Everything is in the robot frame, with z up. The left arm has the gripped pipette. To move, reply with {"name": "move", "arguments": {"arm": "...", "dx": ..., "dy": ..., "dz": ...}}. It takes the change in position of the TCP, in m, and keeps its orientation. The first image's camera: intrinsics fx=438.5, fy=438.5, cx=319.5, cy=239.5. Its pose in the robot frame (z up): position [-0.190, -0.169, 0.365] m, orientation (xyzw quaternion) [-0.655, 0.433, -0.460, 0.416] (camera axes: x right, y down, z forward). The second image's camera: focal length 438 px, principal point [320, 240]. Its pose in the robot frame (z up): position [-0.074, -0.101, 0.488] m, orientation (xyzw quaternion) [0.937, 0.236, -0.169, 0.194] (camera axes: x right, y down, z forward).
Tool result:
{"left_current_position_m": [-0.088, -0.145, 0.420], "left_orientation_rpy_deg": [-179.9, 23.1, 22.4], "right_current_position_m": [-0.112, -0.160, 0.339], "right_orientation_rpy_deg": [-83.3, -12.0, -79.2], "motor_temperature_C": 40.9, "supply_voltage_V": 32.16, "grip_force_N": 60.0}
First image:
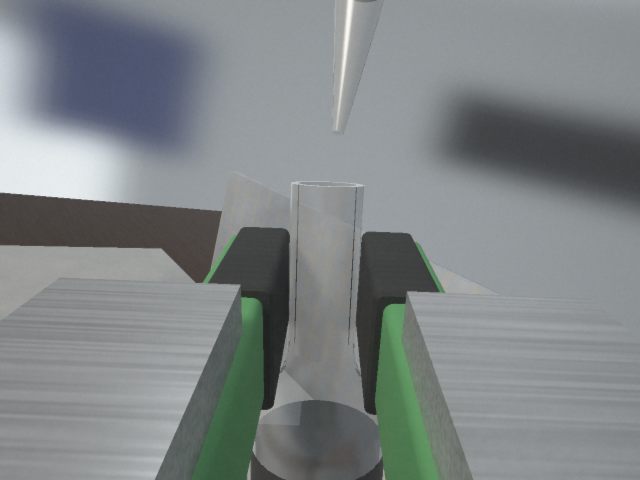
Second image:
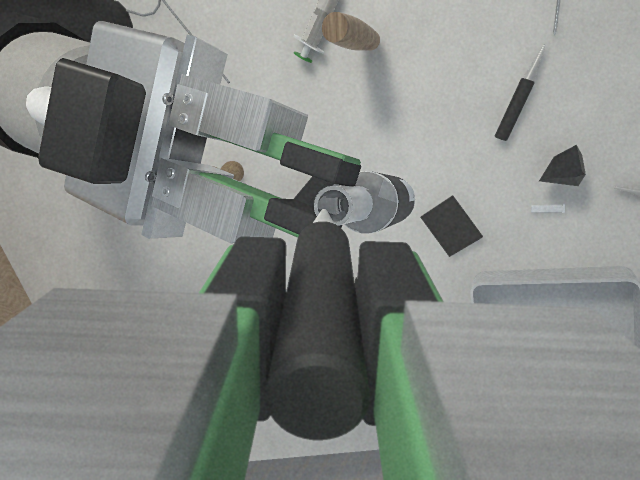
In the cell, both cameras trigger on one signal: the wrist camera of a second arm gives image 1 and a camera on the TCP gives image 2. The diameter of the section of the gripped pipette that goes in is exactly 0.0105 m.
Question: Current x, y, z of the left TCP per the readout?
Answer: [-0.088, -0.145, 0.420]
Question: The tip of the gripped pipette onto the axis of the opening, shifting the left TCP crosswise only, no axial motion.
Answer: {"name": "move", "arguments": {"arm": "left", "dx": -0.001, "dy": 0.001, "dz": 0.000}}
